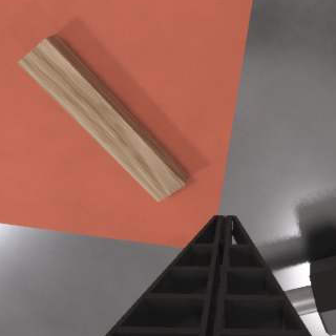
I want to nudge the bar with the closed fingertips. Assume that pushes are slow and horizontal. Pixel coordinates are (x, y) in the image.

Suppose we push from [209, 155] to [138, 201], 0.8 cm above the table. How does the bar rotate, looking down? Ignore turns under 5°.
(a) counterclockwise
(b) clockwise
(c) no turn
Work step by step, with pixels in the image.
In the image, it goes mostly left.
The center of mass is at [110, 124].
The push's line passes below the center of mass.
Pushing left, below the center of mass, turns it clockwise.
Answer: b
